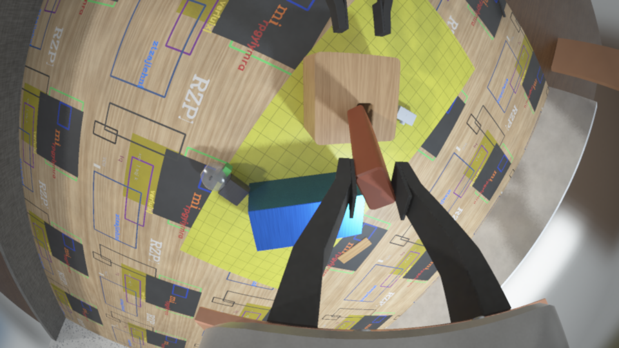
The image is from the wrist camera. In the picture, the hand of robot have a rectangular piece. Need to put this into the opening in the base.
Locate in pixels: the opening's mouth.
(364, 116)
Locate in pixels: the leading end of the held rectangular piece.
(359, 119)
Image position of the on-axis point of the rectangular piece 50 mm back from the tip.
(364, 138)
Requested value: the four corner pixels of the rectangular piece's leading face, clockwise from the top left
(347, 111), (361, 105), (371, 127), (358, 132)
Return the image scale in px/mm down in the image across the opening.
0.9
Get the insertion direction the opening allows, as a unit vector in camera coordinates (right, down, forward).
[-0.20, -0.42, 0.89]
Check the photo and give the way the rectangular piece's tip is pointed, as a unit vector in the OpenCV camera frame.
[0.11, -0.54, 0.83]
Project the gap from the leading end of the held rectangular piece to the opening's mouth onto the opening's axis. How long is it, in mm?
3 mm
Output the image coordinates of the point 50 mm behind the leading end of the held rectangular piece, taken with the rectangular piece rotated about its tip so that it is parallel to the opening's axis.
(382, 131)
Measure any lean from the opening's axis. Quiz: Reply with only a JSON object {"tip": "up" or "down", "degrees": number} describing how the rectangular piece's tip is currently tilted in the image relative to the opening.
{"tip": "up", "degrees": 15}
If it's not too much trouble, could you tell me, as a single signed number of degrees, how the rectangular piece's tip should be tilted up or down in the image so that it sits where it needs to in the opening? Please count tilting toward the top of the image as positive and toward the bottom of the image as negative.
-15°
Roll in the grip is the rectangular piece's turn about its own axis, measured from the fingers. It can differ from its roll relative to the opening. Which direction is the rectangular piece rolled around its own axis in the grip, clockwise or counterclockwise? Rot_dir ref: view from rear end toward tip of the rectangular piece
counterclockwise
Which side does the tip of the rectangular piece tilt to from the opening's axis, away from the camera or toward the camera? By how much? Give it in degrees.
away, 13°
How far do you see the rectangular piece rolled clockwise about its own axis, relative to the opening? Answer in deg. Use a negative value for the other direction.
-29
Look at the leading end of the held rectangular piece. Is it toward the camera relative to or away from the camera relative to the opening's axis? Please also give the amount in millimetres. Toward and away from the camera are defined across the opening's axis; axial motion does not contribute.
toward, 6 mm
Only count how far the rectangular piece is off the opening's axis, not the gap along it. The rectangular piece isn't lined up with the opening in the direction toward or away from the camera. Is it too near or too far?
Too near
